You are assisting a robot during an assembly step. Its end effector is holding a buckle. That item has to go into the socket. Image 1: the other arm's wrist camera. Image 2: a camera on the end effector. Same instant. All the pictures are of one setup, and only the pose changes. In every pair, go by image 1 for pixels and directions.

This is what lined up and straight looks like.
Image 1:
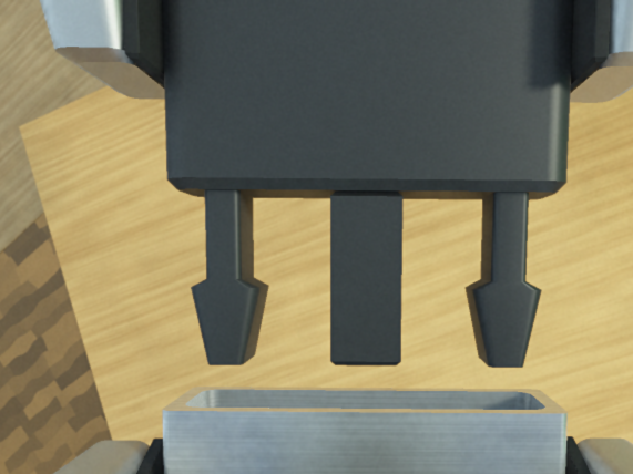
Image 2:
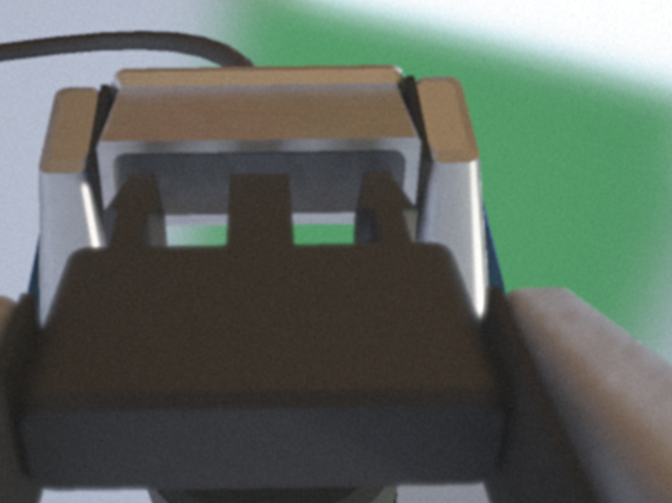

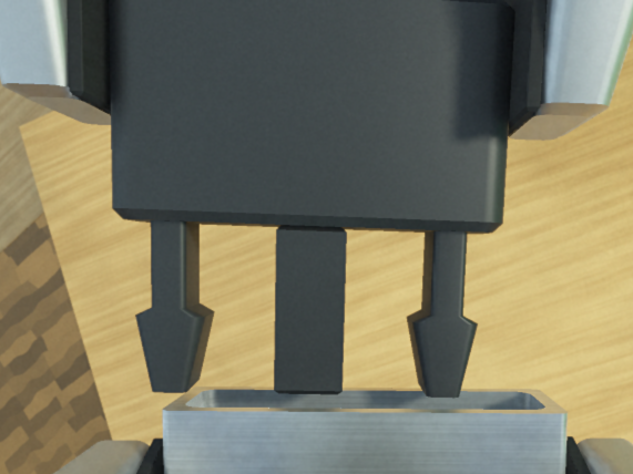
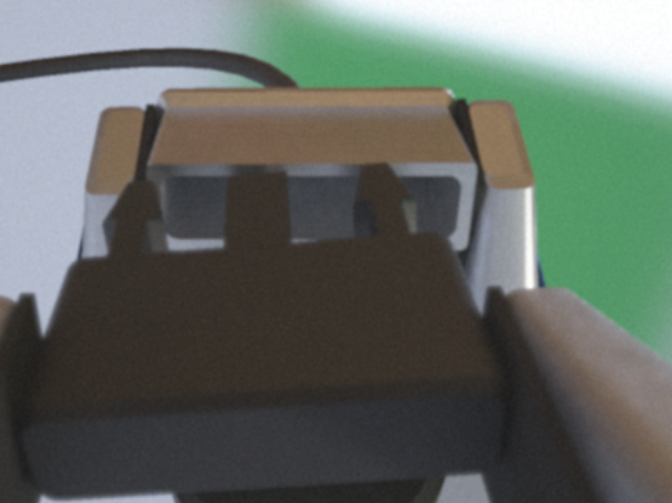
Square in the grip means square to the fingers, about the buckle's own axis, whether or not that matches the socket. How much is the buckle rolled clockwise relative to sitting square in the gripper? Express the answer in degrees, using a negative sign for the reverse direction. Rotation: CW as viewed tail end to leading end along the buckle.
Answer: -4
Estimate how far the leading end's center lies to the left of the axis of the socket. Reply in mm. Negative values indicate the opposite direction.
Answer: 6.2
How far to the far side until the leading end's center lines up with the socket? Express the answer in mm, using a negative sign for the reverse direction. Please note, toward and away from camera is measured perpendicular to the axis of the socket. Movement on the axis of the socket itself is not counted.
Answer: -2.1
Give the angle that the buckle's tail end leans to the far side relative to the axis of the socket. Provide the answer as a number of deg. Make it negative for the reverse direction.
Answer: -1
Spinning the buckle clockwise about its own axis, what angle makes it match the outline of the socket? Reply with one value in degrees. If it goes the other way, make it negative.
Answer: 4
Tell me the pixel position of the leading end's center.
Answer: (309, 387)

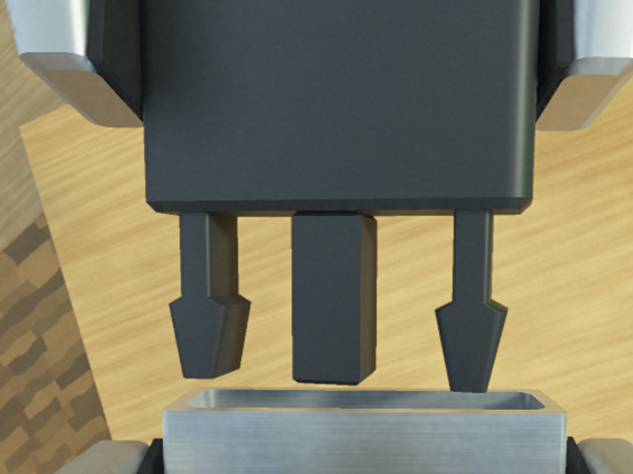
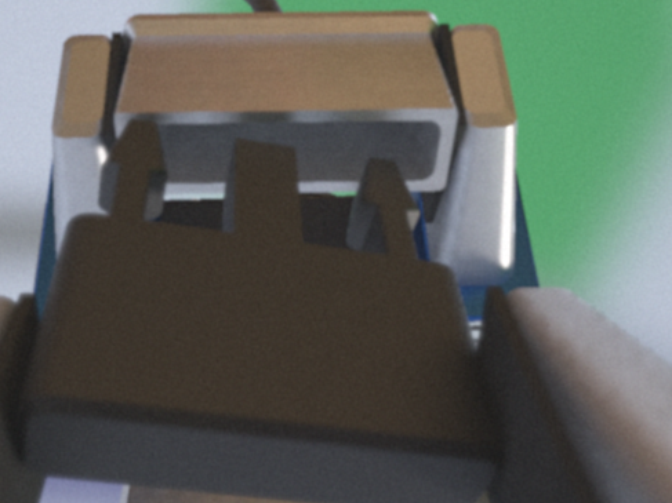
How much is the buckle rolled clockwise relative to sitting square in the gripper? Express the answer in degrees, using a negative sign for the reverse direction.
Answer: 12
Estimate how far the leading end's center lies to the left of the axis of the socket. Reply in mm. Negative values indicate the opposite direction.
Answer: 3.3
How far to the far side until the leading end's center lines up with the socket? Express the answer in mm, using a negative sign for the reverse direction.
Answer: 0.0
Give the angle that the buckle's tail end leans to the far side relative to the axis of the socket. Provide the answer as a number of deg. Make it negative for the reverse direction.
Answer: 0
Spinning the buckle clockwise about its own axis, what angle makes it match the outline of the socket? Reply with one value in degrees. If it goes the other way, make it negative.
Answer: -12
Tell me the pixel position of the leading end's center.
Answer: (336, 378)
